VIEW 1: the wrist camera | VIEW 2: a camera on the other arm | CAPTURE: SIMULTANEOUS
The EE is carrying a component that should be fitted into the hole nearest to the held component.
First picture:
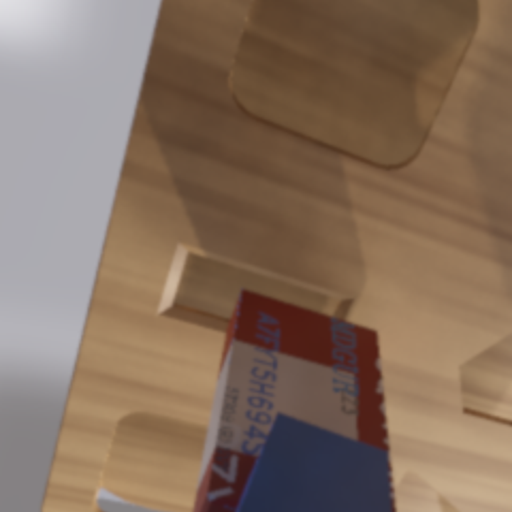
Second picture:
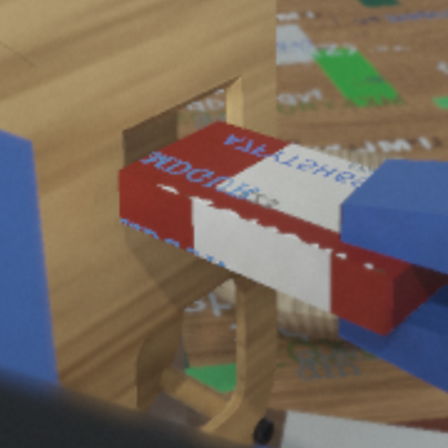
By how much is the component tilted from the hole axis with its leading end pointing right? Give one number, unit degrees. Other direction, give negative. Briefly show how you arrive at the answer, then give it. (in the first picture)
Leading end at (303, 327)
20 mm back along its center line: (300, 415)
If it were straight, that would be at (300, 415)
The difference has a component of 0.1 px left
At about 7.85 px/mm, that's 0.1 / 7.85 = 0.0 mm
Its back end leans asin(0.0 / 20) = 0° that way
=> 0
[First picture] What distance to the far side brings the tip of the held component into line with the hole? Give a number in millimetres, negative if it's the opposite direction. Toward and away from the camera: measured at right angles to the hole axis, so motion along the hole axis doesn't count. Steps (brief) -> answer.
The first picture: leading end at (303, 327), hole at (257, 306)
The second picture: leading end at (168, 168), hole at (186, 142)
Let g be the gap along the axis, d the offset away from the first picture's camera, and s the offset to the right in the first picture
s ≈ 7.1 mm
In the first picture it looks 2.3 mm out along the axis: 0.55 g + 0.83 d - 0.05 s = 2.3
In the second picture it looks -1.3 mm out along the axis: 0.8 g - 0.43 d - 0.42 s = -1.3
Solving: g = 2.8 mm, d = 1.3 mm
=> -1.3
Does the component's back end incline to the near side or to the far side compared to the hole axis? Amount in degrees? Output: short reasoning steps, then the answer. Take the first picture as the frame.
If it were straight, the component would be seen about 35° from end-on
It's seen about 35° from end-on
Its back end leans 35 - 35 = 0°
=> 0°
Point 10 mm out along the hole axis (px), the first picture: (252, 344)
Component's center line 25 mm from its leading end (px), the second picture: (321, 224)
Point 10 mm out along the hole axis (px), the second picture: (241, 161)
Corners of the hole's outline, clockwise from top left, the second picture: (129, 138), (235, 86), (236, 146), (133, 203)
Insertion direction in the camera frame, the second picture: [-0.71, -0.18, 0.68]
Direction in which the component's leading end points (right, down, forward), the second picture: [-0.71, -0.18, 0.68]
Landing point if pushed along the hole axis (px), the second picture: (153, 162)
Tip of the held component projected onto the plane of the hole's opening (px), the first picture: (304, 317)
